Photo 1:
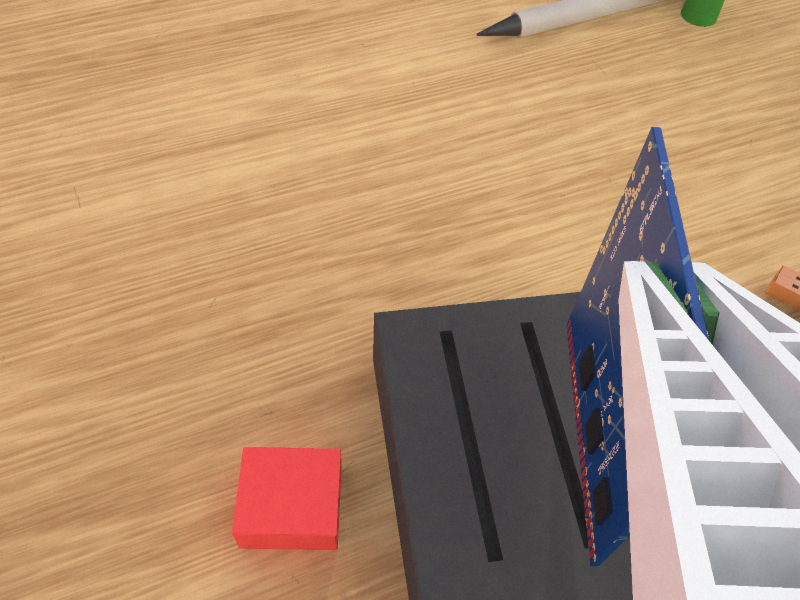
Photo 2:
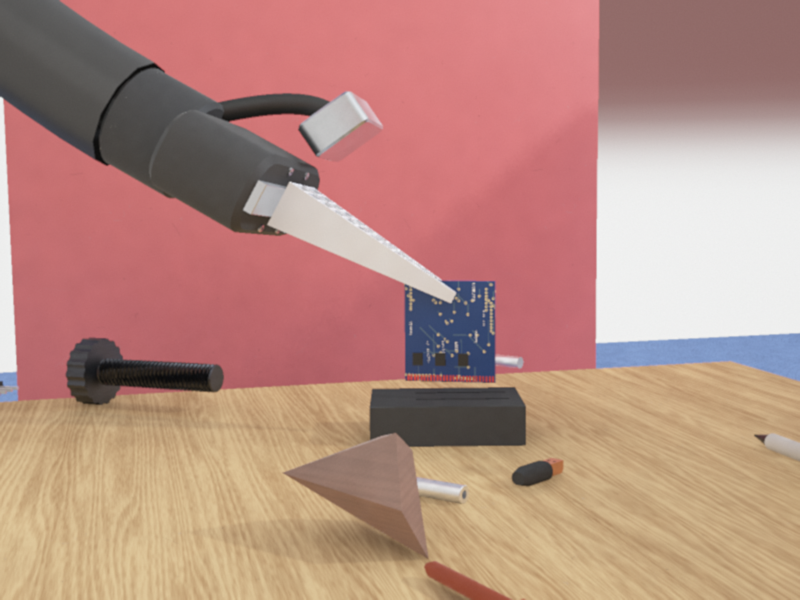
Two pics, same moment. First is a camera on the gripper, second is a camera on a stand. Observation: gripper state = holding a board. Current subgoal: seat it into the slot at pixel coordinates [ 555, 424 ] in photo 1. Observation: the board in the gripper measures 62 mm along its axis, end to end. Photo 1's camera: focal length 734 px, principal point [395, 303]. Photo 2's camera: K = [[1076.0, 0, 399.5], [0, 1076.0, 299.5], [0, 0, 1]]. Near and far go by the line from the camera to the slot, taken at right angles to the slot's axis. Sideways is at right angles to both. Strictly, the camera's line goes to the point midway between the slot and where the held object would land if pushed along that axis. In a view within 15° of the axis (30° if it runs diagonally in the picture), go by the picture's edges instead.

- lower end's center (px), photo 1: [580, 434]
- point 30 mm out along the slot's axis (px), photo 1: [589, 360]
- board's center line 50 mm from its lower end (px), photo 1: [658, 303]
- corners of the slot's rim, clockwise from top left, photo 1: [519, 323], [532, 321], [599, 546], [584, 548]
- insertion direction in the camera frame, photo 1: [-0.04, 0.56, 0.83]
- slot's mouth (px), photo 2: [462, 399]
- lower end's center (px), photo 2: [450, 381]
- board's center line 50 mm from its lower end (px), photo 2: [449, 300]
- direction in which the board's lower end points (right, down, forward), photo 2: [0.01, 0.99, 0.11]
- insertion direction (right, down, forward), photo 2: [0.01, 0.99, 0.11]
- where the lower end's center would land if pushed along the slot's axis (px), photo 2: [450, 399]
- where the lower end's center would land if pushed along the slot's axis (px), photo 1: [568, 454]
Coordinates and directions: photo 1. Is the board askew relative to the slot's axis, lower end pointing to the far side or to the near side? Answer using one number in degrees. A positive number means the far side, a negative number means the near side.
0
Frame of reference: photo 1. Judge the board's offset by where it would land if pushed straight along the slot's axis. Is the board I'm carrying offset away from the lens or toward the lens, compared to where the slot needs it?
It's offset toward the lens.
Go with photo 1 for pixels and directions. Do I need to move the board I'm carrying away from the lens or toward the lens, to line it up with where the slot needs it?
I need to move it away from the lens.
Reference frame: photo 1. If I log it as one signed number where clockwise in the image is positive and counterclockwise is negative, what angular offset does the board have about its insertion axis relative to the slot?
11°
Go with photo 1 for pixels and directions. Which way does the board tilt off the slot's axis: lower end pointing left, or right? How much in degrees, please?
0°
